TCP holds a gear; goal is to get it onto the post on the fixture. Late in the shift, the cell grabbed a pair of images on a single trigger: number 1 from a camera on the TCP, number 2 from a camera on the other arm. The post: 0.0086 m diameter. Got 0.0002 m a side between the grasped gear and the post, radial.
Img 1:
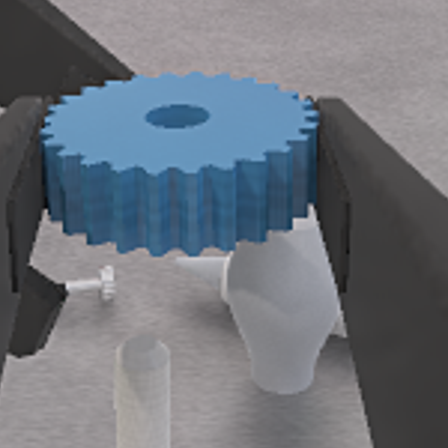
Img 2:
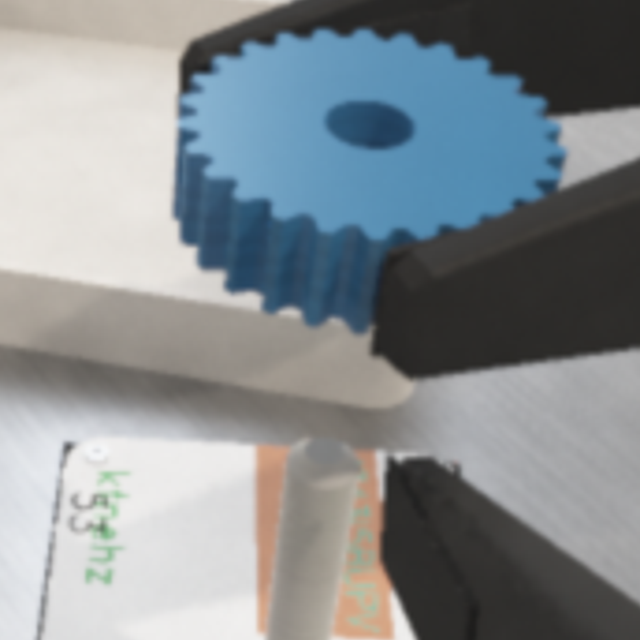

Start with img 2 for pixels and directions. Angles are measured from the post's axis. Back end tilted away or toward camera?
toward

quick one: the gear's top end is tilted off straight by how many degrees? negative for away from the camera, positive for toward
+2°

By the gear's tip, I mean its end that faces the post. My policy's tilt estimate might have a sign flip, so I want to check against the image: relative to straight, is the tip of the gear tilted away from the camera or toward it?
The tip is tilted away from the camera.

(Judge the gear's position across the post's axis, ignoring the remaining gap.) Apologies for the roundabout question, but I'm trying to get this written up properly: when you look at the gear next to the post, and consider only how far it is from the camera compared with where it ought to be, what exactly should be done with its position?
Move it closer to the camera

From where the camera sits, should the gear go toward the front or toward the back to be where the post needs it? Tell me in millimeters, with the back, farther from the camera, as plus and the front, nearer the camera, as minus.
-6.9 mm
